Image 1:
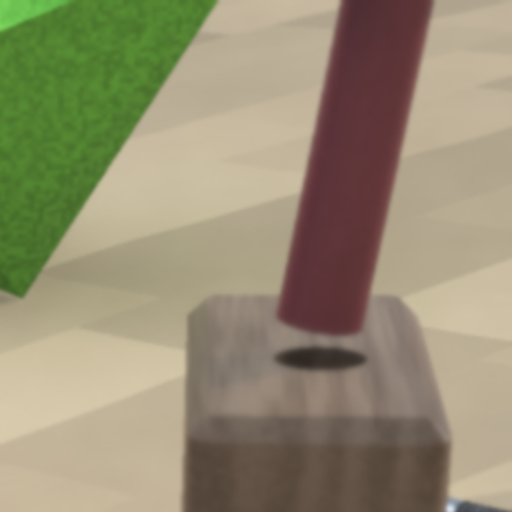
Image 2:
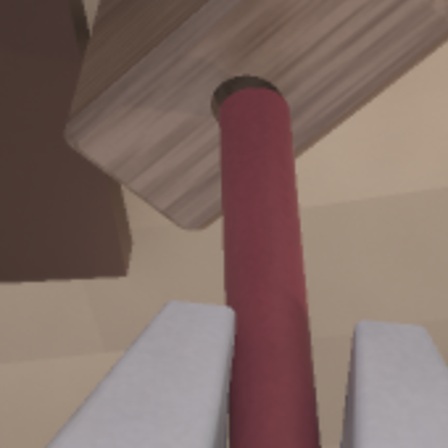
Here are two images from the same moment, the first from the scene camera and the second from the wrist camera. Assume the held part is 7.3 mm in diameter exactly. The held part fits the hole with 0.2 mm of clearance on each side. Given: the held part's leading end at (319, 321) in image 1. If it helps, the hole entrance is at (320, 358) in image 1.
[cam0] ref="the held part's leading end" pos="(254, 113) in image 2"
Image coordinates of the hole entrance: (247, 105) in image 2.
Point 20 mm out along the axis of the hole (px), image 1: (331, 121)
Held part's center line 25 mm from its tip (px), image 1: (381, 26)
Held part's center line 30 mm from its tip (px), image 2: (270, 364)
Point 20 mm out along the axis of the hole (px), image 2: (237, 237)
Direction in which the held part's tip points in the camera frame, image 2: [-0.05, -0.61, 0.79]
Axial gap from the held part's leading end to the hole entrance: 2.8 mm
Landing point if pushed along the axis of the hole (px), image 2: (255, 97)
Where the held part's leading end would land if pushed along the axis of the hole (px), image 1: (317, 354)

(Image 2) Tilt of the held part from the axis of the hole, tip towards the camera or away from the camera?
Towards

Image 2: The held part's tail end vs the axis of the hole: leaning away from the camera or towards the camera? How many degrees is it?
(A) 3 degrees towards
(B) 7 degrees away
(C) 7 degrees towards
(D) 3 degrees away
B

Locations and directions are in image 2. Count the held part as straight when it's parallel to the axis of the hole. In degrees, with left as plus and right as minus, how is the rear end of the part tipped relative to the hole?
-5°

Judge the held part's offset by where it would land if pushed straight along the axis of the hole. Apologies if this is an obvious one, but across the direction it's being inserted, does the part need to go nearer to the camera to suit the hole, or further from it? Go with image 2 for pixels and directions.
further

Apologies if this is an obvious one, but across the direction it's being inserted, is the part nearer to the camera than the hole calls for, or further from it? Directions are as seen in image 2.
nearer

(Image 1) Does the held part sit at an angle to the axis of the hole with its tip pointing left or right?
Left

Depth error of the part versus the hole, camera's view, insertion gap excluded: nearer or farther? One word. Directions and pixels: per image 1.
farther

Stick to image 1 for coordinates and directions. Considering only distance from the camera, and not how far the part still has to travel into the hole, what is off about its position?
It is too far from the camera
